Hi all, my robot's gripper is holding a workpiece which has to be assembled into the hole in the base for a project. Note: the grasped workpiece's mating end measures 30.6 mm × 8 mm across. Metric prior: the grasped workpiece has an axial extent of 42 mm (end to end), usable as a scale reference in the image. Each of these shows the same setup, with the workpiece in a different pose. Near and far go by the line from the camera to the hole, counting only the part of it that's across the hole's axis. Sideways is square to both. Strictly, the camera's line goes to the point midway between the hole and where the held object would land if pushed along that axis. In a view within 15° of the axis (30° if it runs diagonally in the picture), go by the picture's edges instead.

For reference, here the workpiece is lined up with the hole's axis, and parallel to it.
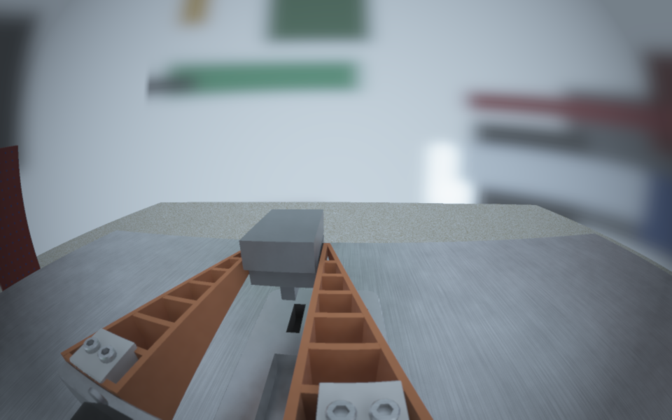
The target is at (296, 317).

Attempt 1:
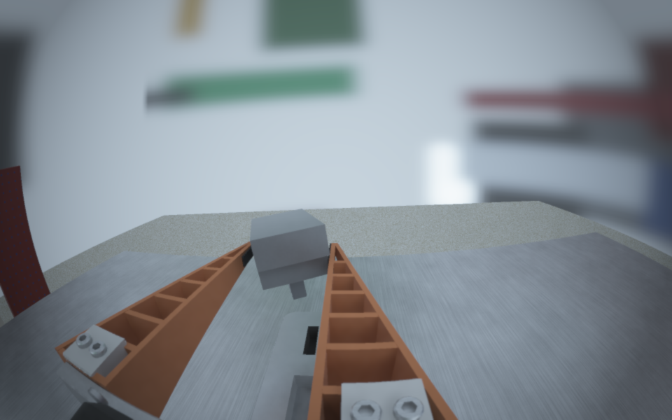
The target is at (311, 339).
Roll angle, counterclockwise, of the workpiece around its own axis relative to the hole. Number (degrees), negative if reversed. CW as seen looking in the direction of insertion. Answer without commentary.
20
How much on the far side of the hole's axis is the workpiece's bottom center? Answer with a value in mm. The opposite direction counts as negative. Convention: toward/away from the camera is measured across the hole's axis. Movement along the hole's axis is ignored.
-4.4
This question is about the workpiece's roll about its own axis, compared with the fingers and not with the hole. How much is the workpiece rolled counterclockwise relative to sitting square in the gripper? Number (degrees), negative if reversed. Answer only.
20
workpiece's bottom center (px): (295, 287)
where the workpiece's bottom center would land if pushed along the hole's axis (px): (304, 344)
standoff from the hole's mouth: 49.1 mm

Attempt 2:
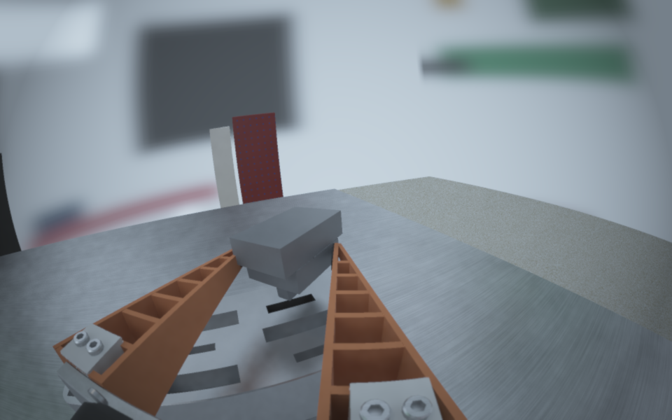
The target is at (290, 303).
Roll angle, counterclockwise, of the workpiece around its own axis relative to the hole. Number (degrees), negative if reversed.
38
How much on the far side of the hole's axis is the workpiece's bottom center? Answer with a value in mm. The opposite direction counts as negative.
1.9
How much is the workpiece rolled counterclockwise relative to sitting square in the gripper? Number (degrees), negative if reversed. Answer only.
-26
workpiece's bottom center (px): (298, 286)
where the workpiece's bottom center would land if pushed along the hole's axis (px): (301, 299)
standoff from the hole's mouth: 10.5 mm

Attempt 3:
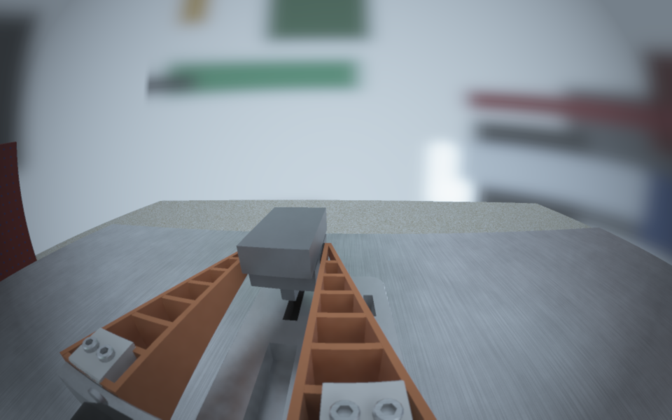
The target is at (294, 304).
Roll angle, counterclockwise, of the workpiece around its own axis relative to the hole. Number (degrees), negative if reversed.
-4
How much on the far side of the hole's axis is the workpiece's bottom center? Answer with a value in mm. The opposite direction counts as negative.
9.3
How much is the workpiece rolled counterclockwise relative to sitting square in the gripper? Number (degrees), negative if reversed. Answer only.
-4
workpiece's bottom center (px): (294, 285)
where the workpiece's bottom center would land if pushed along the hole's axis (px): (295, 295)
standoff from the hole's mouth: 7.4 mm

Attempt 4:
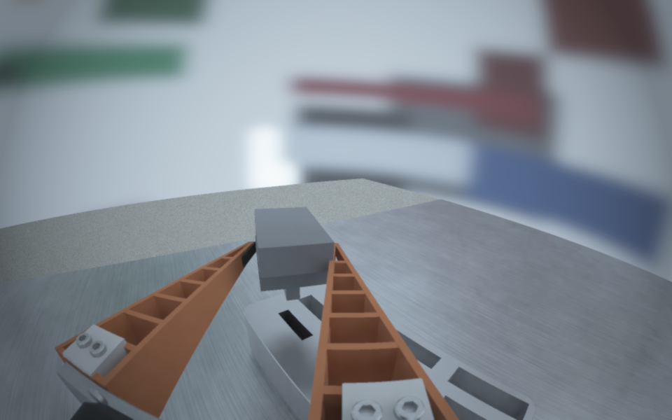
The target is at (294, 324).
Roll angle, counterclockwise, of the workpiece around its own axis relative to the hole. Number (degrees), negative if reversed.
-20
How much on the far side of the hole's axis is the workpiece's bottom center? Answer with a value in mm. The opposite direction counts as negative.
5.1
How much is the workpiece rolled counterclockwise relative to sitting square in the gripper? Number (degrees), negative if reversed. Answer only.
21
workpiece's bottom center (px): (288, 286)
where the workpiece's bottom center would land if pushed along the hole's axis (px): (290, 319)
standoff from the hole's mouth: 28.2 mm

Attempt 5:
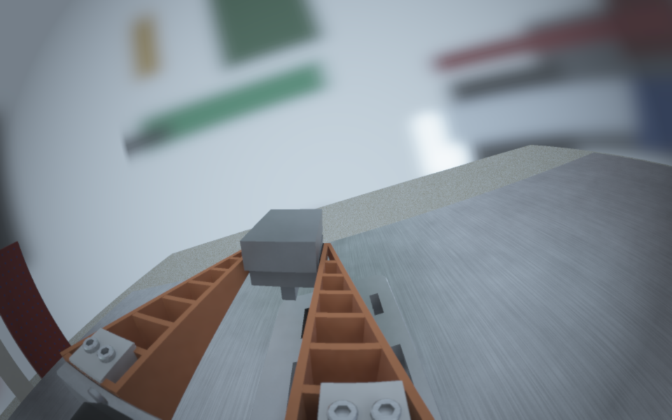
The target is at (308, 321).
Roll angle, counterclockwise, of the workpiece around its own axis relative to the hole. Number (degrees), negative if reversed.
-1
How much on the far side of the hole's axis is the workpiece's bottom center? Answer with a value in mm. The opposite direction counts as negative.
3.5
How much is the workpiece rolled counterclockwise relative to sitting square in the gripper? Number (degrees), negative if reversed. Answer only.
2
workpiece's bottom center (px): (293, 286)
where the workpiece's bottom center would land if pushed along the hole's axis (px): (308, 318)
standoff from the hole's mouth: 26.4 mm
